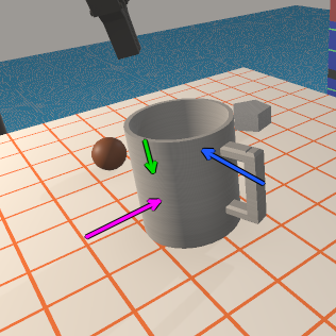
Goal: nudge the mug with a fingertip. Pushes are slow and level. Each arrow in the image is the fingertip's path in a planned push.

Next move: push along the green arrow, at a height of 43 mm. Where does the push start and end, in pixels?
From [144, 141] to [153, 171]

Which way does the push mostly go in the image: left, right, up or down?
down

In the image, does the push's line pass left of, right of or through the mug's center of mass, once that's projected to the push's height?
Left of it

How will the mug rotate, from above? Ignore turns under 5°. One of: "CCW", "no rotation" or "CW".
CCW
